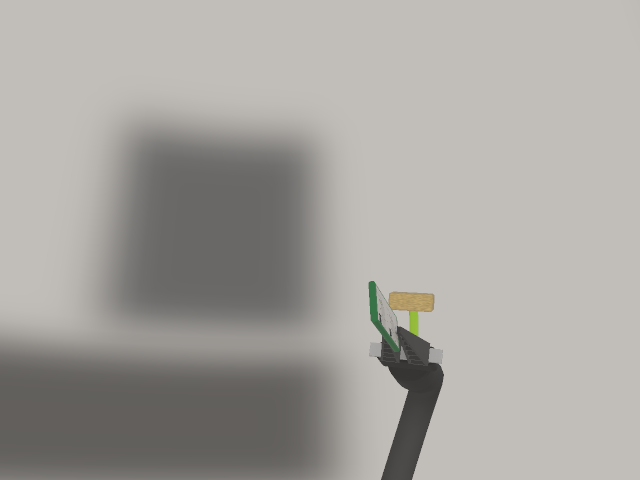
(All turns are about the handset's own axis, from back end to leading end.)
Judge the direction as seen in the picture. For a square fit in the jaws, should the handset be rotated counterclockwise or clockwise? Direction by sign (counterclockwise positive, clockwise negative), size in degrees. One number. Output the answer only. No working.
-11
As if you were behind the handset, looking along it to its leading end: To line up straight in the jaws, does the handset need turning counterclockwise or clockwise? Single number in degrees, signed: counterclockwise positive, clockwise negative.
11
